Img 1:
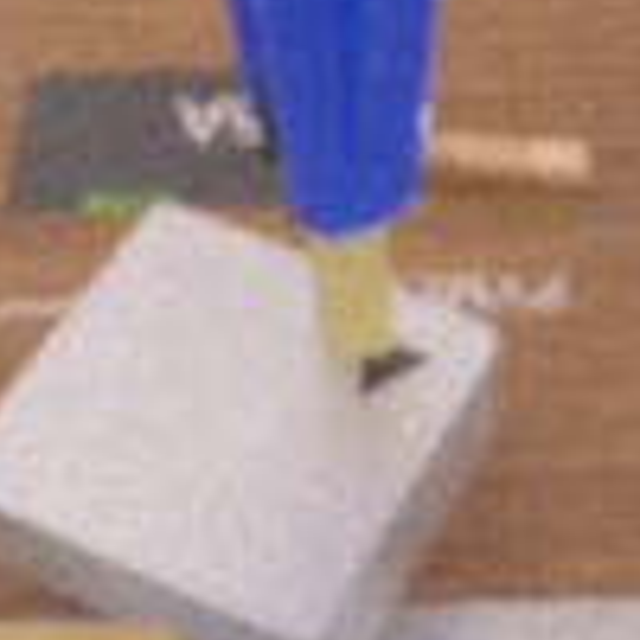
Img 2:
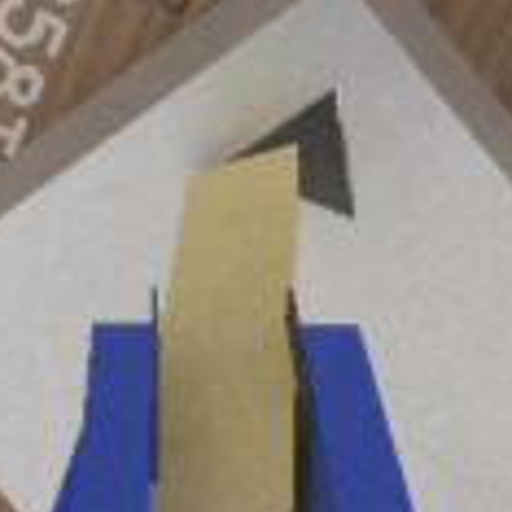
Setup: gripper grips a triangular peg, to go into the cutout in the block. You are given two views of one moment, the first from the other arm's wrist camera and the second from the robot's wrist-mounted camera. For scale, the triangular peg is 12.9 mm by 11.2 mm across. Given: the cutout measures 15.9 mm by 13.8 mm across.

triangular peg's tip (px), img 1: (353, 341)
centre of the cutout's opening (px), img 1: (383, 360)
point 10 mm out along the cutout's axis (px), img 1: (379, 325)
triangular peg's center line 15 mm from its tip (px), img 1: (348, 289)
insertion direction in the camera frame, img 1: [0.03, 0.52, 0.85]
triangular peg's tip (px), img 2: (253, 188)
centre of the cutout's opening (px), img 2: (304, 160)
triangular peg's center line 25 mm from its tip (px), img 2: (245, 290)
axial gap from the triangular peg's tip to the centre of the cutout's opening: 0.6 mm
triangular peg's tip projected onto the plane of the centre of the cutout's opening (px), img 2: (253, 185)
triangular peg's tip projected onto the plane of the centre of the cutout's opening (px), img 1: (353, 344)
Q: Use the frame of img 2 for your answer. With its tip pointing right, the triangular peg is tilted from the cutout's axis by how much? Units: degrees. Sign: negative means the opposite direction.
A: -2
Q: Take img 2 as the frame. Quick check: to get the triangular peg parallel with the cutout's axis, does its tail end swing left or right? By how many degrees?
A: 2° left
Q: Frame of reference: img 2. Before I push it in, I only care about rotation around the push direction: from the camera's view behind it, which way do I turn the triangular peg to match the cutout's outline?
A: Counterclockwise
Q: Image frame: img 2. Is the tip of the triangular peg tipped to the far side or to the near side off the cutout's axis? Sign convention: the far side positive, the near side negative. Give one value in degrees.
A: 1
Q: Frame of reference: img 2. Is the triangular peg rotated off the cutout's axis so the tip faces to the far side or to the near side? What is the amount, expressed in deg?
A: 1° to the far side
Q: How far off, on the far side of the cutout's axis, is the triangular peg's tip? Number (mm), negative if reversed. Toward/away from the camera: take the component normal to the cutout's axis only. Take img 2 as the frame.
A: 4.1
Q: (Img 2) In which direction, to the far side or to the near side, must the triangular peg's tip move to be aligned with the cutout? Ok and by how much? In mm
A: 4.1 mm to the near side
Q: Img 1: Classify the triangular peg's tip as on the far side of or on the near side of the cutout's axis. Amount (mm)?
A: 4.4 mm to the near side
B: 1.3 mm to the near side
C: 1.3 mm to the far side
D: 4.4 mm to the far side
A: D
